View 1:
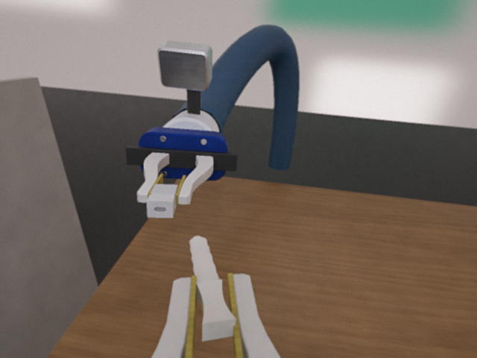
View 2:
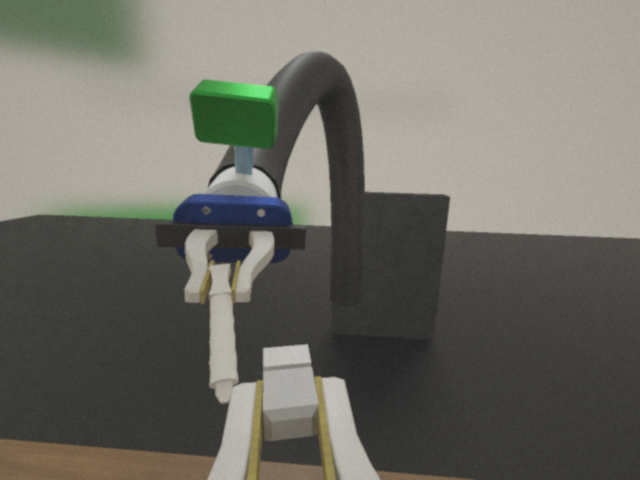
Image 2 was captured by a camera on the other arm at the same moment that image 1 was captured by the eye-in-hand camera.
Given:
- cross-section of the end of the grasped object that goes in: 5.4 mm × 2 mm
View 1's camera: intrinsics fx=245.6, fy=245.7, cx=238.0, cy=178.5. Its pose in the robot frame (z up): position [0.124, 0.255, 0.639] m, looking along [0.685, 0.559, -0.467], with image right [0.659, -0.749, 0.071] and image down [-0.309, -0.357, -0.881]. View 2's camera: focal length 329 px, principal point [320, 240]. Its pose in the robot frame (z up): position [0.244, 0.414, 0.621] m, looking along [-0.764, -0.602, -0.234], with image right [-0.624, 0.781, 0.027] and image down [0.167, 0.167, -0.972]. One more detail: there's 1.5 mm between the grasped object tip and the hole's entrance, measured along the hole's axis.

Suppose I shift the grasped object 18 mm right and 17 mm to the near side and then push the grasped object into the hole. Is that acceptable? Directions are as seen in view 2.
No. Swing the grasped object's back end 8° right and 12° to the far side, pivoting on its leading end. Then make that move, and push it straight in.

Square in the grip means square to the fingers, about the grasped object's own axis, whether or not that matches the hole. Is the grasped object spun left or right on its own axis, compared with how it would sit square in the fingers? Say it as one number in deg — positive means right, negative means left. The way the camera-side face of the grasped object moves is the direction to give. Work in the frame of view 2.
-2

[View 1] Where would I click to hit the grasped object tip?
[196, 236]

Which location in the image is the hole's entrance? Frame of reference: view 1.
[160, 209]

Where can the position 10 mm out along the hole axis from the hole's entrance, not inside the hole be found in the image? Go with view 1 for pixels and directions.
[156, 219]

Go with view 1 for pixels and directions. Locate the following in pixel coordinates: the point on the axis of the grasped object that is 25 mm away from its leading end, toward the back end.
[201, 257]

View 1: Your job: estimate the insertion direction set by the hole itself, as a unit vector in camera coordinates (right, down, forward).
[-0.12, -0.37, 0.92]

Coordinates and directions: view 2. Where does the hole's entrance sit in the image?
[286, 359]

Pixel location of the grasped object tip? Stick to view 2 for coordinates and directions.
[224, 402]

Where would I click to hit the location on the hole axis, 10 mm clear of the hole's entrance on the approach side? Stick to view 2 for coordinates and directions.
[284, 339]

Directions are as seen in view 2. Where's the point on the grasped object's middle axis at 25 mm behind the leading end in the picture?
[222, 340]

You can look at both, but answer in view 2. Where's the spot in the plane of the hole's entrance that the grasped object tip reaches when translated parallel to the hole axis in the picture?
[224, 406]

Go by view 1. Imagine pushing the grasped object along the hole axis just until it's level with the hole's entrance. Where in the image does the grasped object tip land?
[197, 235]

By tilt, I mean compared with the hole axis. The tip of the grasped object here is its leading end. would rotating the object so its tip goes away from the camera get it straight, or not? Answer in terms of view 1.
no

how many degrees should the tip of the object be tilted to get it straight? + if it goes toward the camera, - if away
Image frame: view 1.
+14°
